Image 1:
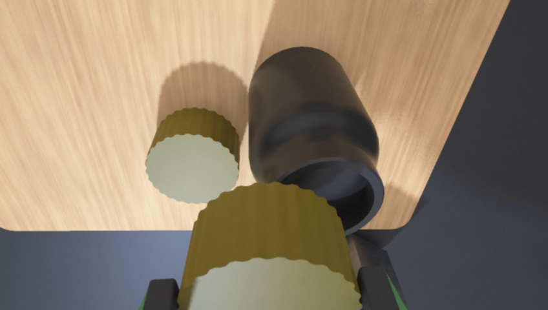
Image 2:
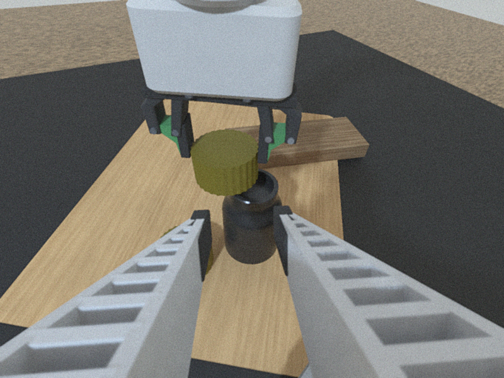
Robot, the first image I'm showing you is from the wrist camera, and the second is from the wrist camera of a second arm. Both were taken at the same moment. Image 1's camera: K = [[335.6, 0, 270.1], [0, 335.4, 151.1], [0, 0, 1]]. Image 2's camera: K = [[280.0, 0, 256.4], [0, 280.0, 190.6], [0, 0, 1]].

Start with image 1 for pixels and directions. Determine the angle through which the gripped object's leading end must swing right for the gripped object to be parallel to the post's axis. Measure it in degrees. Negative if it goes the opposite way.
-1
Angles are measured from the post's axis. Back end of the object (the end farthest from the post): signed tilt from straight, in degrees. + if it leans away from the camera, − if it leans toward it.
-2°
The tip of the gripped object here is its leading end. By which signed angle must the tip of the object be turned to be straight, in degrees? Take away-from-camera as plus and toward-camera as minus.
-2°
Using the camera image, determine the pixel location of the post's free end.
[325, 204]
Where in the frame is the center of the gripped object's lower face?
[268, 238]
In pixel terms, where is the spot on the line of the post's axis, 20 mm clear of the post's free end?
[337, 252]
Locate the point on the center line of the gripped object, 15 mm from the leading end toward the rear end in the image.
[268, 278]
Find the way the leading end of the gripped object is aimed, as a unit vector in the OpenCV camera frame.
[-0.02, -0.59, 0.81]
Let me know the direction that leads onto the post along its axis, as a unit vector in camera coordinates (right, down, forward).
[-0.05, -0.61, 0.79]
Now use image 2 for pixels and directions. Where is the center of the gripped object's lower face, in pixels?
[226, 174]
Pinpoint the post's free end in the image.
[253, 184]
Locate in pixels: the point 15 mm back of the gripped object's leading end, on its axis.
[225, 159]
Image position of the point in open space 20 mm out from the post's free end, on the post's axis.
[254, 165]
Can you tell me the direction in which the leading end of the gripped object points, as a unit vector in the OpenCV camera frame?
[-0.01, 0.72, 0.69]
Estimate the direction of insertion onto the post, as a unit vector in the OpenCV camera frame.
[-0.04, 0.70, 0.72]
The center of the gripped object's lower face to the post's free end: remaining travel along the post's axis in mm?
11 mm
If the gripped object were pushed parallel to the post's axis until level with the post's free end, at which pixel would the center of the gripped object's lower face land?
[227, 184]
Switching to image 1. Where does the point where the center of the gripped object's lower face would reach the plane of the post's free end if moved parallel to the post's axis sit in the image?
[266, 212]
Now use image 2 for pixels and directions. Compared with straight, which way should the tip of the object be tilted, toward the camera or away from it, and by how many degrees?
Away from the camera, 2°
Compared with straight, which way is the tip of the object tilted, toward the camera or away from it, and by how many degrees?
Toward the camera, 2°
